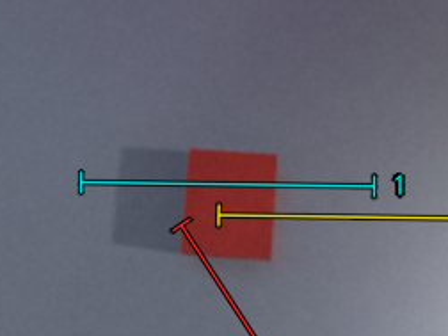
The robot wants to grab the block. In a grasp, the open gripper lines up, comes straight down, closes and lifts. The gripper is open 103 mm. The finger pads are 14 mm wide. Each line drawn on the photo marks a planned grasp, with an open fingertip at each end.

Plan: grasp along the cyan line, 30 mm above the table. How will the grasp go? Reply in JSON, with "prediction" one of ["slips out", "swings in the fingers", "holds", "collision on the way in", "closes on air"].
{"prediction": "closes on air"}
